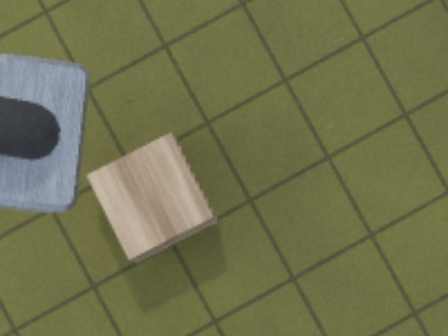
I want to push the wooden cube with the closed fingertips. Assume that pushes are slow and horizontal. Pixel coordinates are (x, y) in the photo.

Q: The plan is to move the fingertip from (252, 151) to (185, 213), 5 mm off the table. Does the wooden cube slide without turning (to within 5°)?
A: No
